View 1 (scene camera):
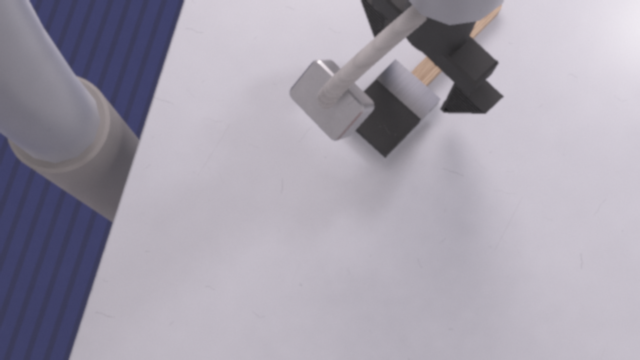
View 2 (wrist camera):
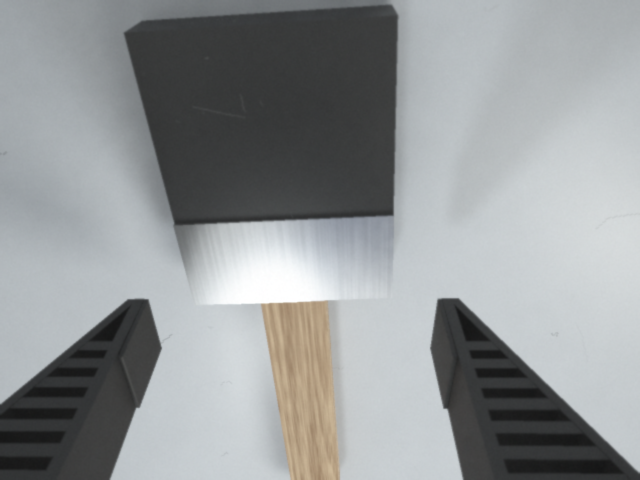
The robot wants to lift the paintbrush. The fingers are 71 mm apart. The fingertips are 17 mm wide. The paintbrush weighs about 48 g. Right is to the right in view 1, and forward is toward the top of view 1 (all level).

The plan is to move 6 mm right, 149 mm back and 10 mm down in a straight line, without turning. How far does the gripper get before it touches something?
All the way
